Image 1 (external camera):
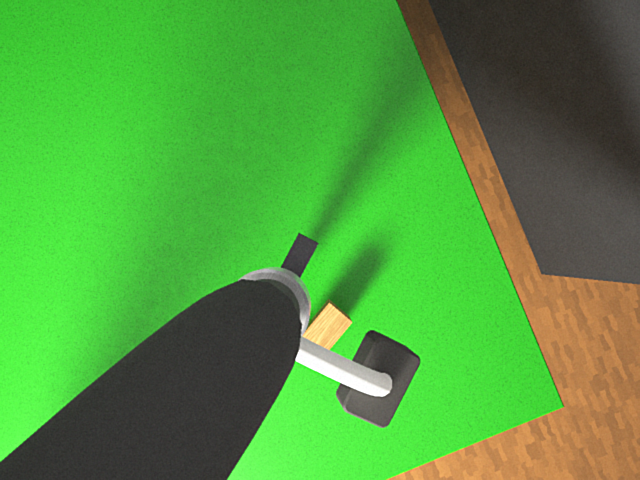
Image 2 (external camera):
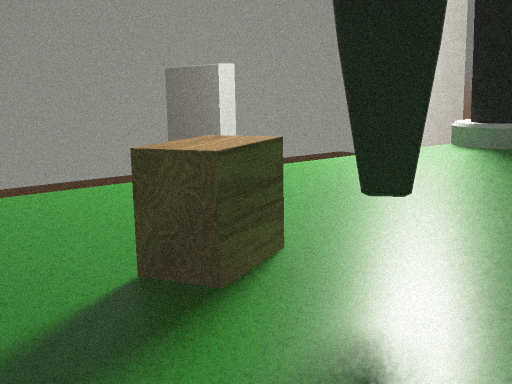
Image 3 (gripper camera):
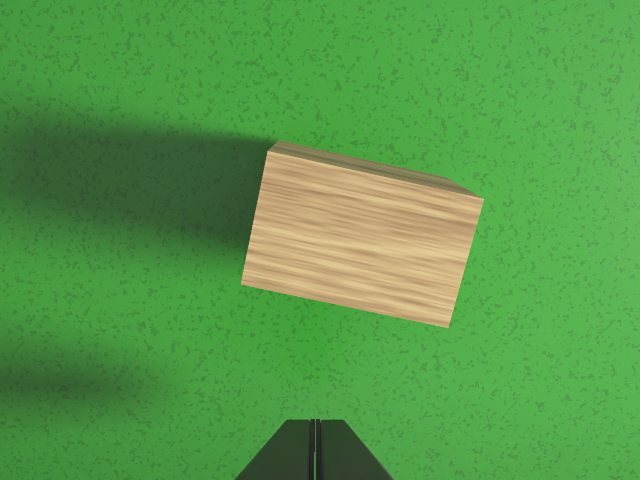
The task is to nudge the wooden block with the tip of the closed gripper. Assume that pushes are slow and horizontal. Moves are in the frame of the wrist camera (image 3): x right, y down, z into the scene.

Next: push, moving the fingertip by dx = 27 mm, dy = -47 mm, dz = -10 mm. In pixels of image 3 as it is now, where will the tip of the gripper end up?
(429, 255)

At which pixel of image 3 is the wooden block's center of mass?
(355, 224)

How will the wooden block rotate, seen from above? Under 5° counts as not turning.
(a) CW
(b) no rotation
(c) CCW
c

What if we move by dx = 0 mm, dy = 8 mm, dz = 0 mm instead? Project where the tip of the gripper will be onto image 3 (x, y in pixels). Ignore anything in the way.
(315, 475)

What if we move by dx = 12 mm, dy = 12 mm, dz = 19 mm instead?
(357, 462)

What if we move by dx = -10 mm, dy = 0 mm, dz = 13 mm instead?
(277, 426)

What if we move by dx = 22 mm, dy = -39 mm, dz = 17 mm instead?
(395, 279)

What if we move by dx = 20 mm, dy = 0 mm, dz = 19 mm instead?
(385, 419)
